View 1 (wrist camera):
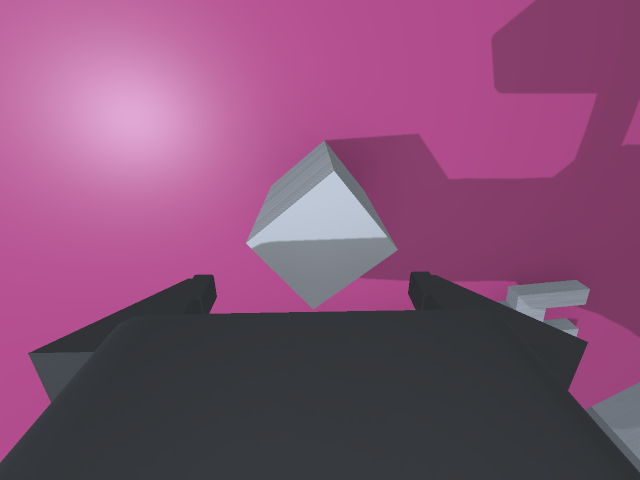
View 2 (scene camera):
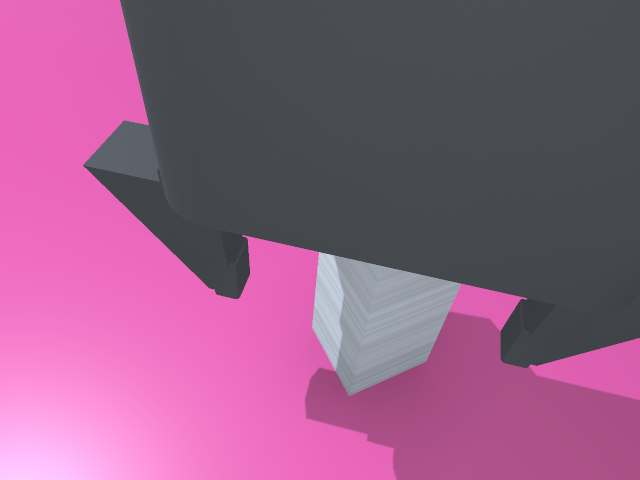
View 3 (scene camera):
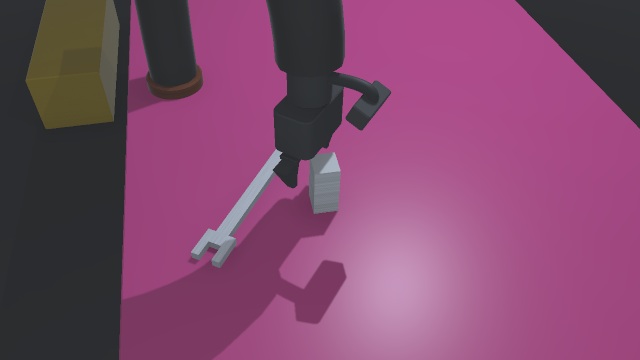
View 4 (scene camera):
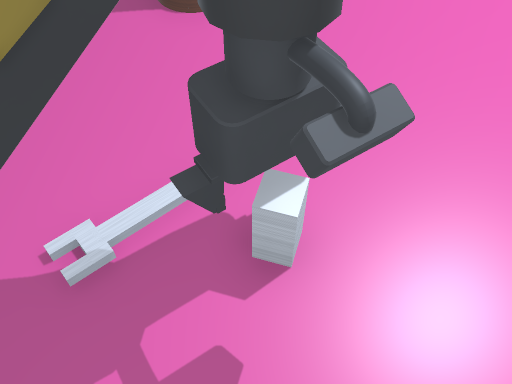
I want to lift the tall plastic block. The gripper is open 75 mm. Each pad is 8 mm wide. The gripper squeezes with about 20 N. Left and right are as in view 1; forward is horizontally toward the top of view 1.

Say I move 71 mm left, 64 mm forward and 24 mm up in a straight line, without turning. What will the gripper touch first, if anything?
The tall plastic block
